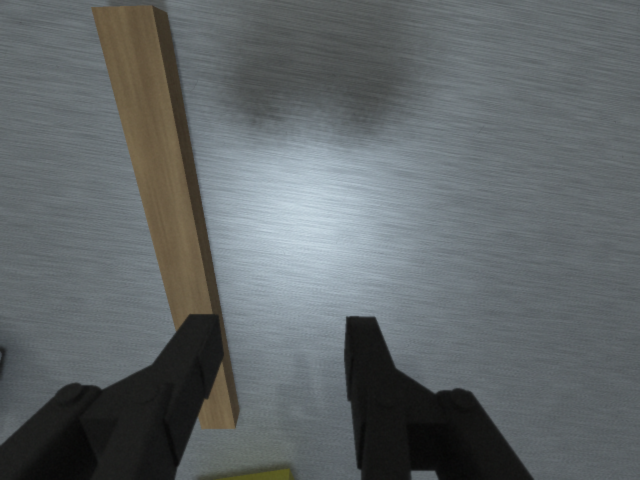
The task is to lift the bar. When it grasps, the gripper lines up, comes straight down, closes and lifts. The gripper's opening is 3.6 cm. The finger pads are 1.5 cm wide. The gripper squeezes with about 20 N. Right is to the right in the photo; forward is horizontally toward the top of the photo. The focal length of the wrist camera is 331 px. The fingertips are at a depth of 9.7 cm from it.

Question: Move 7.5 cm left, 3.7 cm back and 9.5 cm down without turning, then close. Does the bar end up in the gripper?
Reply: No.

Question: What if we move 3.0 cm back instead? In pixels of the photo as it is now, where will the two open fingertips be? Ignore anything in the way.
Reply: [232, 406] and [342, 407]

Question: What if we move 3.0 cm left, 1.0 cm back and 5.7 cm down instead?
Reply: [192, 266] and [270, 268]

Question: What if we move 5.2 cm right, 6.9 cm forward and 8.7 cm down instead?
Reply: [373, 78] and [454, 79]

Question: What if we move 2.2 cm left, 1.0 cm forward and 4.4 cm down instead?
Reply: [193, 240] and [283, 242]

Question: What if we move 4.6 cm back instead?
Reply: [237, 438] and [340, 439]

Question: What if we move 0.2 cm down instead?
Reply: [223, 330] and [344, 332]

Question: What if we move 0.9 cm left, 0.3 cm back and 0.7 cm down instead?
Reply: [199, 328] and [313, 329]
